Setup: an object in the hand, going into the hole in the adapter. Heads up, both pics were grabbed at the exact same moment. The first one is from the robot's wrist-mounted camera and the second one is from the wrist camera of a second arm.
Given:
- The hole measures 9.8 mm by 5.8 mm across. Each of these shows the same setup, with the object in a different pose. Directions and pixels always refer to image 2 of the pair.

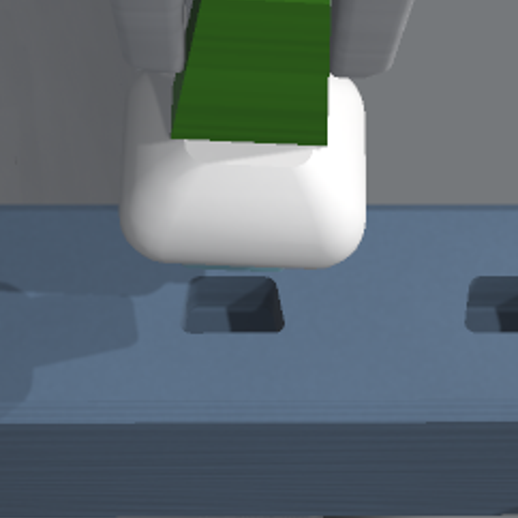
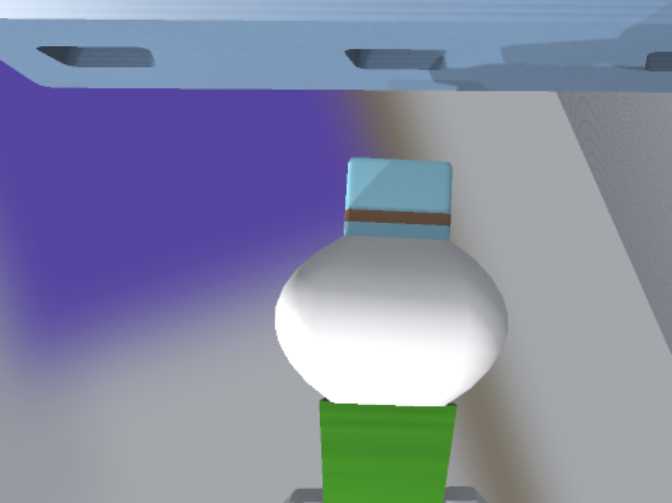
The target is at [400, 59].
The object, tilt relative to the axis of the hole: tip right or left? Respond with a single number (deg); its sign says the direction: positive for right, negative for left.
2
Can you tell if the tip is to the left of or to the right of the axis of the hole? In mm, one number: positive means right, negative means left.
0
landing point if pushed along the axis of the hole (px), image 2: [402, 64]
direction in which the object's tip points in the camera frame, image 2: [0.04, -0.98, 0.20]

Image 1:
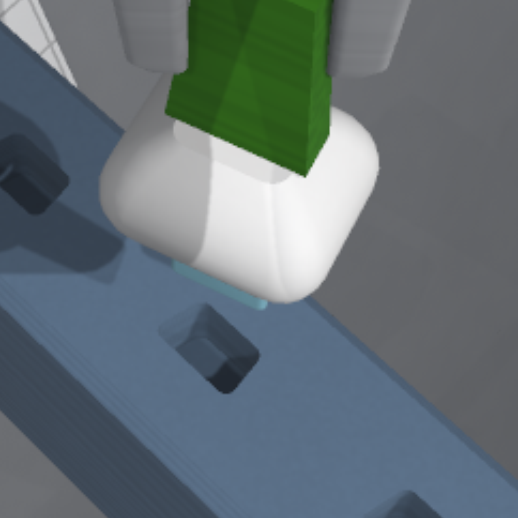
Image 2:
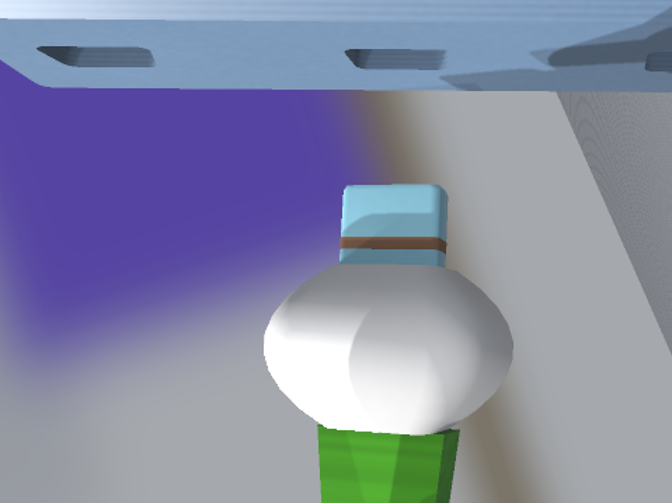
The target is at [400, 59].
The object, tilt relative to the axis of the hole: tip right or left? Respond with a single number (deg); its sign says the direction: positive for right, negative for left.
2
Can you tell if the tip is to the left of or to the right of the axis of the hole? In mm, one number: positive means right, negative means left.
0
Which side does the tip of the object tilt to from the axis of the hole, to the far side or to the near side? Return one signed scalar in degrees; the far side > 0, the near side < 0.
-1
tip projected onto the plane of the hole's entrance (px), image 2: [401, 65]
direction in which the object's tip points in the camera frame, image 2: [0.04, -0.98, 0.18]

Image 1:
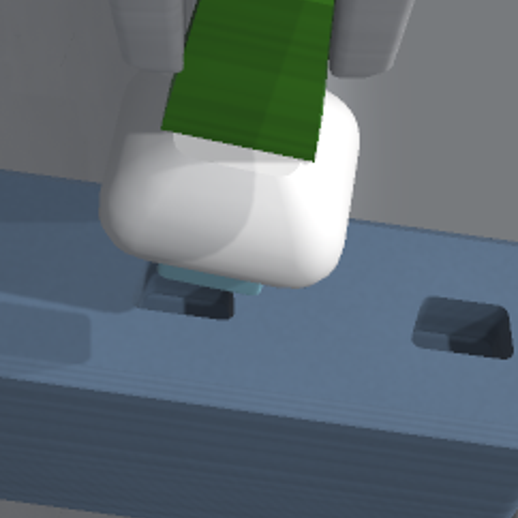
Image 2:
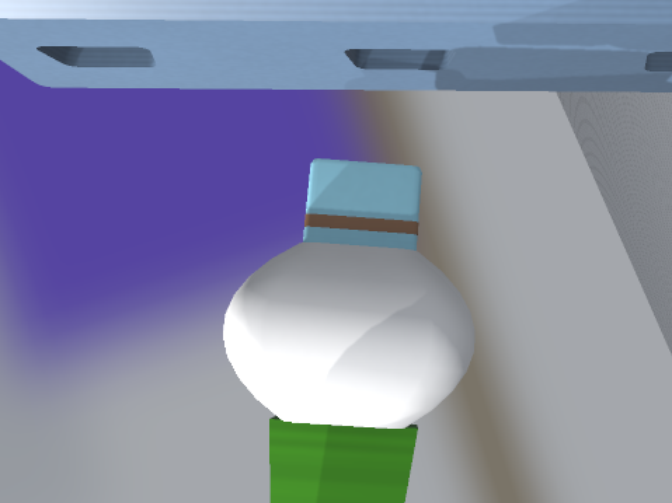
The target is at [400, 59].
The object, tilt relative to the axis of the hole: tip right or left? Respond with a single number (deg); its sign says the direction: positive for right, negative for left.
4
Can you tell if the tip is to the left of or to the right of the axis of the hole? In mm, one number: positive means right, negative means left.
-3
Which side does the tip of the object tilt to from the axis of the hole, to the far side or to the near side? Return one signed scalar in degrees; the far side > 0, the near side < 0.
1
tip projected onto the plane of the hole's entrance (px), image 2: [370, 47]
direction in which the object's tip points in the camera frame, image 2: [0.07, -0.97, 0.21]

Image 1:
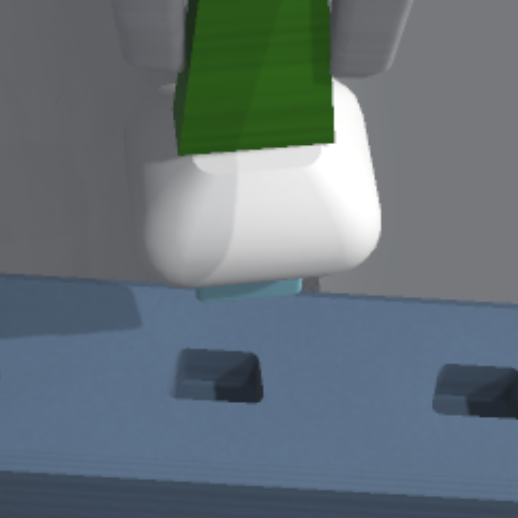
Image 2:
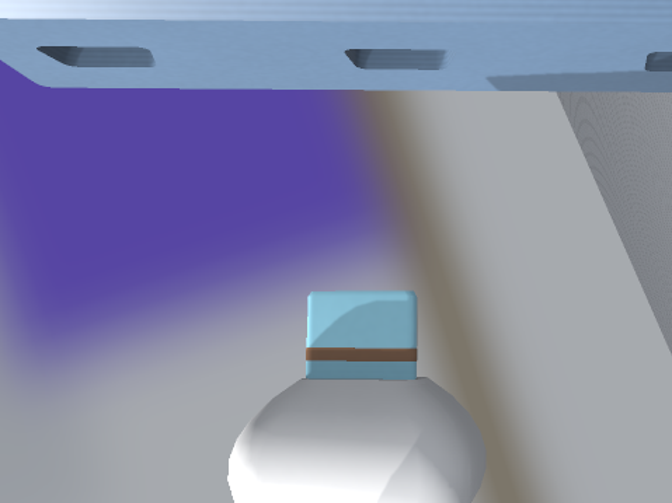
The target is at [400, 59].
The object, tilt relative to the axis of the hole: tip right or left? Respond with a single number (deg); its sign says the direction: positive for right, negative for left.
0
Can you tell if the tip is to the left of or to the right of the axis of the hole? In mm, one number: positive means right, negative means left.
-3
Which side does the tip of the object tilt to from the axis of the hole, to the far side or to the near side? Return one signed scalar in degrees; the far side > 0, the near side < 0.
0
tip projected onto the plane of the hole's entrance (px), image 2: [372, 56]
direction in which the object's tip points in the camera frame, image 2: [0.00, -0.98, 0.20]

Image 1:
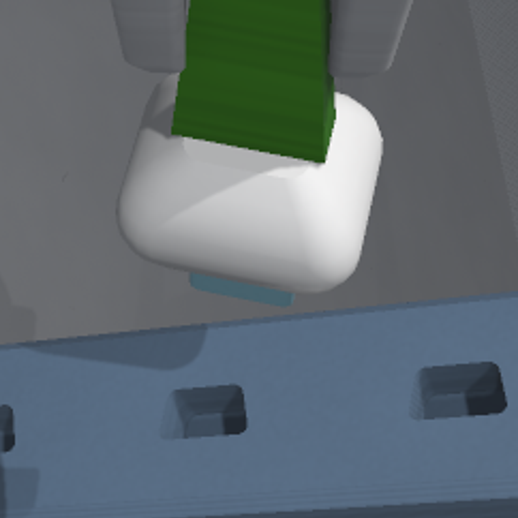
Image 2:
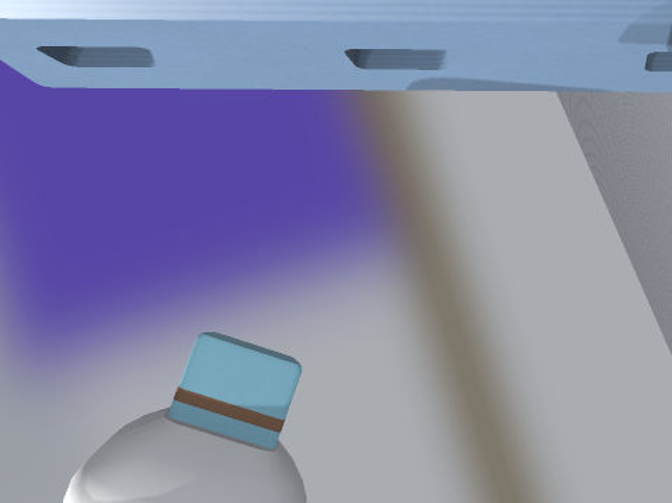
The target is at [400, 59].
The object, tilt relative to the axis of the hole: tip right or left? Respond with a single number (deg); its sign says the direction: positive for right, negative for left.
18
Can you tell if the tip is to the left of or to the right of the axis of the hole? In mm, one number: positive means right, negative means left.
-12
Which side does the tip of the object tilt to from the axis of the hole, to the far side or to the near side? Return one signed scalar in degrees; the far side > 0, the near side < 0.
-5
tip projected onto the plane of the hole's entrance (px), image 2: [265, 62]
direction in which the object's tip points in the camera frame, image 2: [0.32, -0.94, 0.15]
